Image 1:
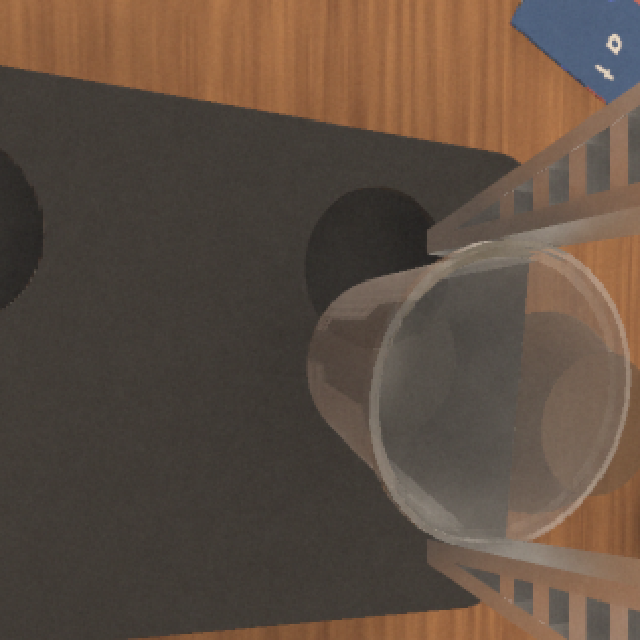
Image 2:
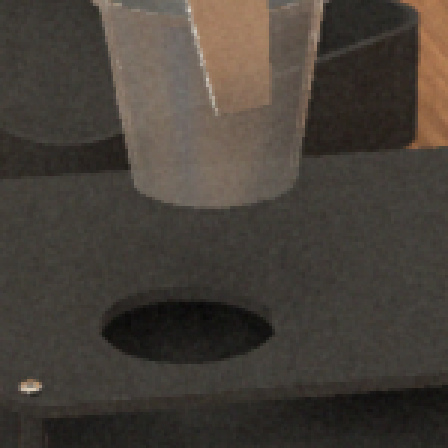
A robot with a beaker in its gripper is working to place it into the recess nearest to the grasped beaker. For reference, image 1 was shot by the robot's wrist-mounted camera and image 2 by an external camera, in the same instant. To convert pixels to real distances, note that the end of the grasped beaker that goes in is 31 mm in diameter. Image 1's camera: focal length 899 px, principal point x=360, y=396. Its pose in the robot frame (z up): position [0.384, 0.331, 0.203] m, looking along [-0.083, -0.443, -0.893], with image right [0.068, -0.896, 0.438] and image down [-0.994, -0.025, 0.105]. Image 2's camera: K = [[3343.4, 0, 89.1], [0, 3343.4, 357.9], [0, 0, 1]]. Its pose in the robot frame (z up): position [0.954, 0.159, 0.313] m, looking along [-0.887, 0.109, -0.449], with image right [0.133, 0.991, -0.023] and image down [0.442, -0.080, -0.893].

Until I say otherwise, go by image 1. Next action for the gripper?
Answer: Swing the beaker's rear end 3 deg toward the top of the picture, pivoting on its leading end. Shift the beaker 18.0 mm toward the top of the picture and 9.0 mm away from the viewer. Then push it straight in.
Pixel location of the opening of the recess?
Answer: x=379, y=269
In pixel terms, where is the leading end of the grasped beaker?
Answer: x=384, y=362
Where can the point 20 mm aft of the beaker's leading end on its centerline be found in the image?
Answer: x=440, y=378
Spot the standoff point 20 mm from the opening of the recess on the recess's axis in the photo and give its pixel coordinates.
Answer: x=428, y=267
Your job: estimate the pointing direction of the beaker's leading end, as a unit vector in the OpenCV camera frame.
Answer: [-0.44, -0.16, 0.88]
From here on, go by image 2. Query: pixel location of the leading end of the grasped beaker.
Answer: x=214, y=178
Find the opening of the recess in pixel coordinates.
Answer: x=187, y=324
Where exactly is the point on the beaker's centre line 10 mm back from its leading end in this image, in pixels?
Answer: x=213, y=129
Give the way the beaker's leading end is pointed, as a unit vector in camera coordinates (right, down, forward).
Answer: [0.03, 0.92, 0.39]
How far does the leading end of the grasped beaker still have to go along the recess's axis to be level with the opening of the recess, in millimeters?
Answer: 21.4 mm
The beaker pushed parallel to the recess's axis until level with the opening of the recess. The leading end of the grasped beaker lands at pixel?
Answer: x=215, y=279
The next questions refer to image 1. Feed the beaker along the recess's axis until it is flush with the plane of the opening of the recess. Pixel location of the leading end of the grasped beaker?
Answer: x=336, y=355
